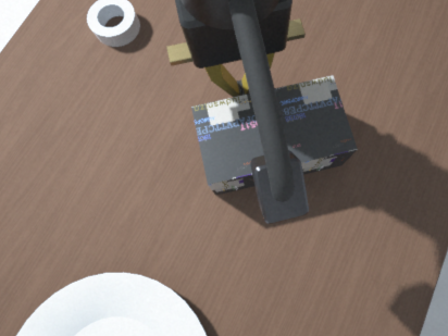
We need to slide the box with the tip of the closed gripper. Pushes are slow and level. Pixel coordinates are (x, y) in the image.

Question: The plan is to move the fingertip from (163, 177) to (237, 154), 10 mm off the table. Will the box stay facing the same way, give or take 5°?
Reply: Yes.

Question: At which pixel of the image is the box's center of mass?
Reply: (271, 138)

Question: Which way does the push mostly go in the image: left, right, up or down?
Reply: right
